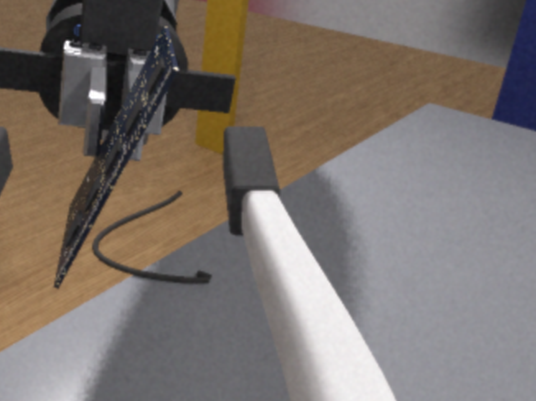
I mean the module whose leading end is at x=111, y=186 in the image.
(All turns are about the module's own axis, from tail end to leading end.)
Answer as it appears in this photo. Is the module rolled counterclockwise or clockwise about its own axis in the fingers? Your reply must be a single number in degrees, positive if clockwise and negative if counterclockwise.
+20
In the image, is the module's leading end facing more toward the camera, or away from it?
toward
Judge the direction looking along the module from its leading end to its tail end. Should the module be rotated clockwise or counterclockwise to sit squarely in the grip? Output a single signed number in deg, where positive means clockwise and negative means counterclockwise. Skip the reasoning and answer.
-20
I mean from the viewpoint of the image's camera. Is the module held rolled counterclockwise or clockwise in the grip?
clockwise
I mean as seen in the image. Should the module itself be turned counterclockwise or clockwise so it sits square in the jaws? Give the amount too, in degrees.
20 degrees counterclockwise
